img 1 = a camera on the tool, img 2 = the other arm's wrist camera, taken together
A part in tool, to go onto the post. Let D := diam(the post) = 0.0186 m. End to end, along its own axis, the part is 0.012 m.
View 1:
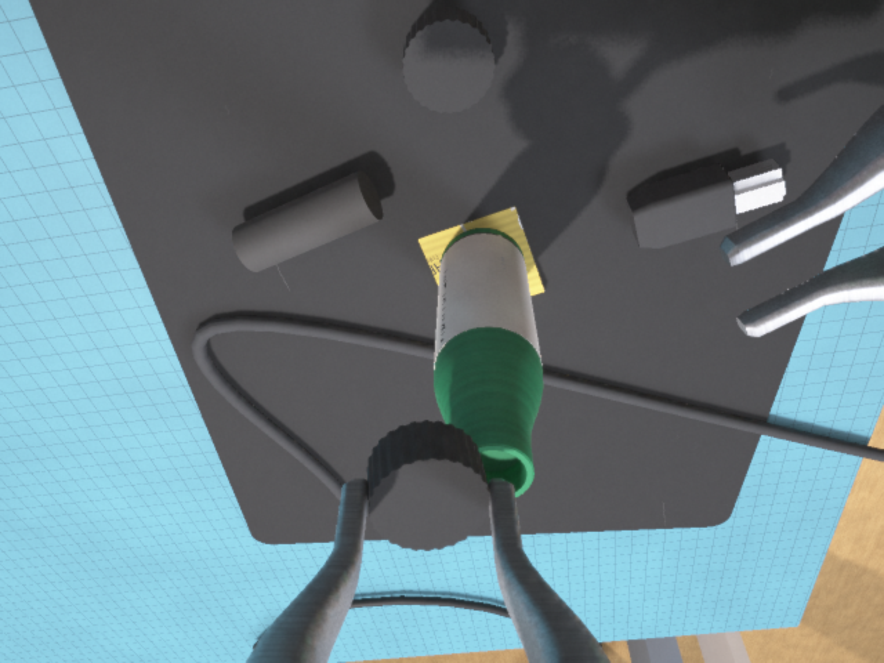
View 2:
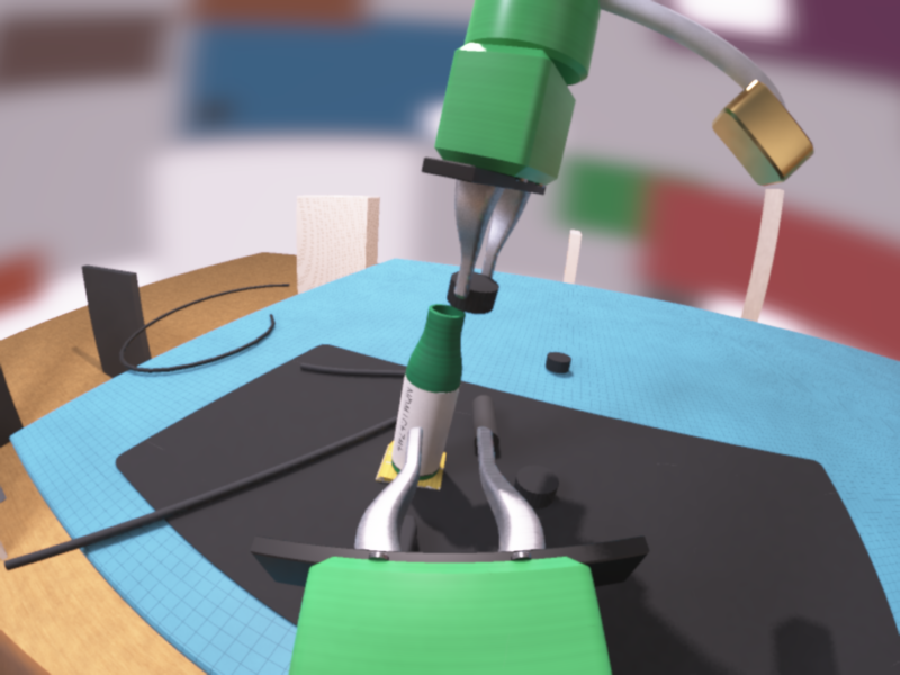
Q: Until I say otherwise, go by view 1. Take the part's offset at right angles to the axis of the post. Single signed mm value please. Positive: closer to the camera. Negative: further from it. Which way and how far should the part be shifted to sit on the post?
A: -5
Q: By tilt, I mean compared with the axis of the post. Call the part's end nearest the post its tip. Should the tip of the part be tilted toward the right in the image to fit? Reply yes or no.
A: yes
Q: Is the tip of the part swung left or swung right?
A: It's swung left.
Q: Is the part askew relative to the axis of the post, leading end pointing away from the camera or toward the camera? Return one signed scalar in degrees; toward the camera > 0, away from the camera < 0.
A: -4
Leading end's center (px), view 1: (424, 466)
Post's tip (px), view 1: (492, 475)
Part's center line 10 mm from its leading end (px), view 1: (428, 498)
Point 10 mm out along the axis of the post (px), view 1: (494, 509)
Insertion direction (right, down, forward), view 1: [0.04, -0.54, 0.84]
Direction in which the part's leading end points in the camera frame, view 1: [-0.10, -0.48, 0.87]
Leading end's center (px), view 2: (470, 302)
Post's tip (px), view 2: (447, 310)
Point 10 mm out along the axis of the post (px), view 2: (451, 290)
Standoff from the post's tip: 3 mm
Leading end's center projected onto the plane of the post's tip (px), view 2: (468, 307)
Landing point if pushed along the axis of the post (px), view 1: (425, 457)
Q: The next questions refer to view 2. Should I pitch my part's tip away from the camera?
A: No.
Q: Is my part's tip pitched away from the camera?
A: Yes.
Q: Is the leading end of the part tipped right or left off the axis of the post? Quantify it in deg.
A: Left, 1 deg
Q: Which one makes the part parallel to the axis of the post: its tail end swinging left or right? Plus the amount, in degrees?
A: Left, 1 deg
